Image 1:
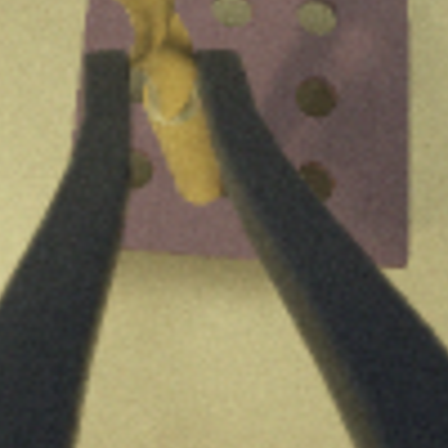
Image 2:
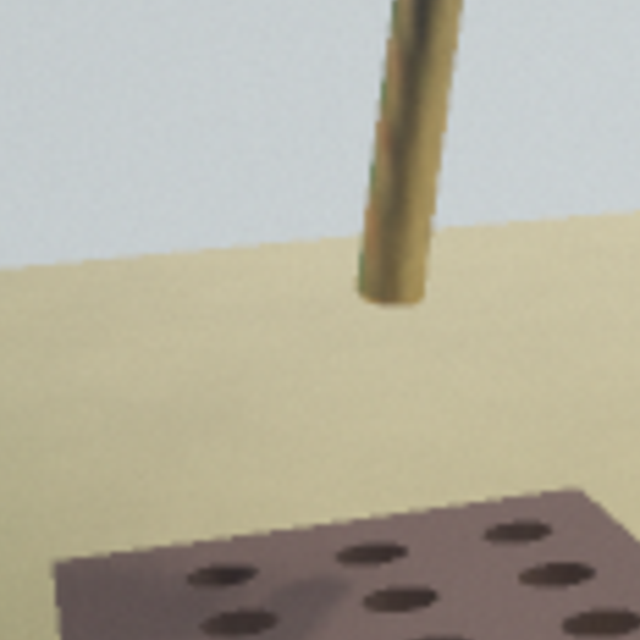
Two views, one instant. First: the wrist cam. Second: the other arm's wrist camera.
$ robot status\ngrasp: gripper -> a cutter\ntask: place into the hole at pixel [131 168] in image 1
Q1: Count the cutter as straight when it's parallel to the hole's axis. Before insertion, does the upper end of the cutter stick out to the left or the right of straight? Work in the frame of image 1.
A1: left

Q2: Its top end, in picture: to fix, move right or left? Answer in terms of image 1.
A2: right

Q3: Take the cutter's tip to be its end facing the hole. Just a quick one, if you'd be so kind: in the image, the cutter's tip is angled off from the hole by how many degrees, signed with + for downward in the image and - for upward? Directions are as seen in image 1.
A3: +3.8°

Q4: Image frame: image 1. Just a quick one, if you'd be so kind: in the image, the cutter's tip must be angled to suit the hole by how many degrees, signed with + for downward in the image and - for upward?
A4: -3.8°

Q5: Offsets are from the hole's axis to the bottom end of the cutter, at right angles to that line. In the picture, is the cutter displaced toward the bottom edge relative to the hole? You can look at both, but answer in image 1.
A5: Yes

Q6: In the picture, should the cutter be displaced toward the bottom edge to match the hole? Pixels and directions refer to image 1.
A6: No

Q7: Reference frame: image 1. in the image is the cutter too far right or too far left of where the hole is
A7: too far right
